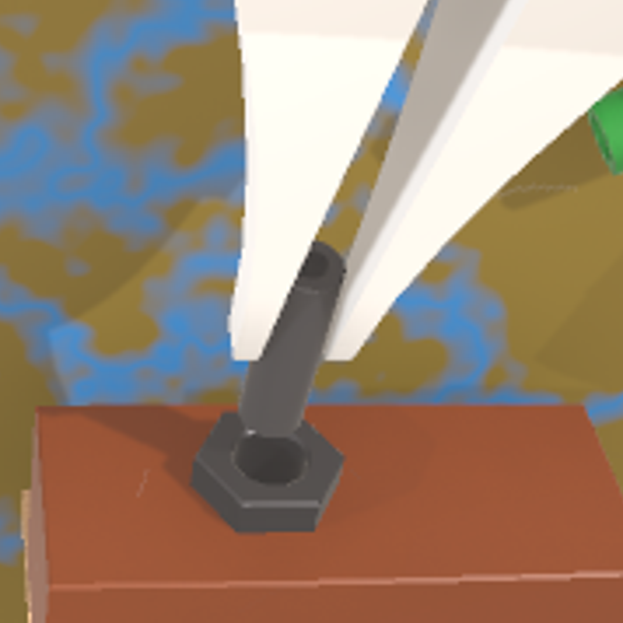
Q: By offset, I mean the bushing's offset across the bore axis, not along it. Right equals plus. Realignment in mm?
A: 1.3 mm

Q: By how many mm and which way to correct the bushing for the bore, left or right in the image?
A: 1.3 mm right

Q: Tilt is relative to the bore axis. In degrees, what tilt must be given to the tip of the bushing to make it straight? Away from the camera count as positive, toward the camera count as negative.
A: -11°

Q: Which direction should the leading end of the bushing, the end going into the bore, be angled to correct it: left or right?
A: right

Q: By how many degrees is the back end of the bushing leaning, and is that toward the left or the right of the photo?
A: 3°, toward the right.
